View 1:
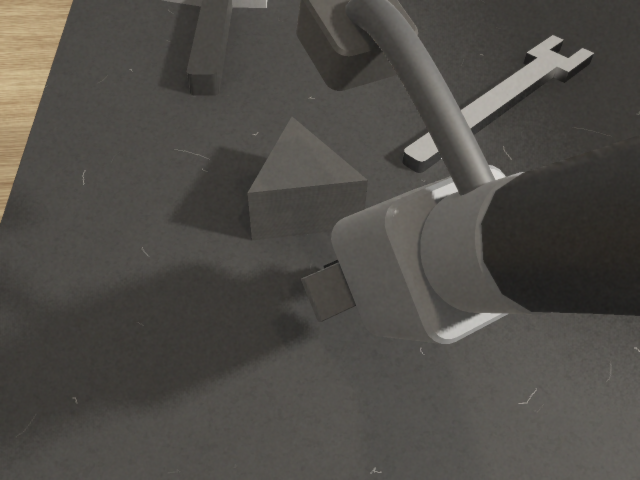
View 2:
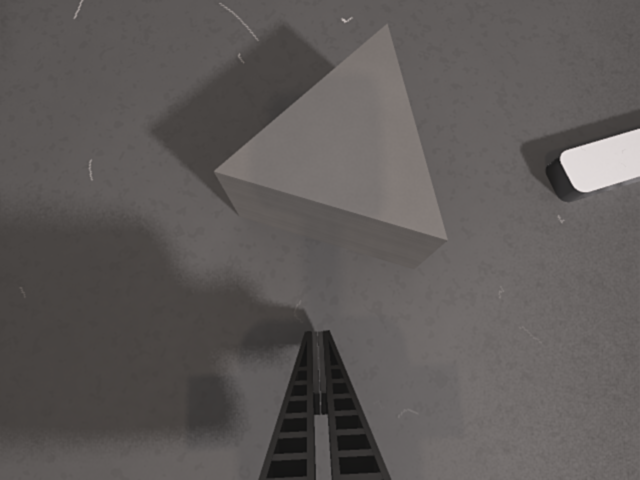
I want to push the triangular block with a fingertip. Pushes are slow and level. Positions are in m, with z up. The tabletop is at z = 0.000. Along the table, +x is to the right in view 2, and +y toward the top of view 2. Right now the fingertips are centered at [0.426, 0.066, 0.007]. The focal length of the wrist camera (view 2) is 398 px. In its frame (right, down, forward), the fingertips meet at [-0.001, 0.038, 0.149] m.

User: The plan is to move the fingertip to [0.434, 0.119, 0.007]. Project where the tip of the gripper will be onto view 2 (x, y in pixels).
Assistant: [337, 208]

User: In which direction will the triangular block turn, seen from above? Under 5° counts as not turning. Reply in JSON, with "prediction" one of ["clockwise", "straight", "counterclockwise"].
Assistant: {"prediction": "straight"}

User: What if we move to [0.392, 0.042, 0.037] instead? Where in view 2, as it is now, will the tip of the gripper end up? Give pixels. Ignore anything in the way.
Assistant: [197, 425]

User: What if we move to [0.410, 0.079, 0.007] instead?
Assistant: [275, 306]

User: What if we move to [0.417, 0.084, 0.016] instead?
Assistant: [293, 289]
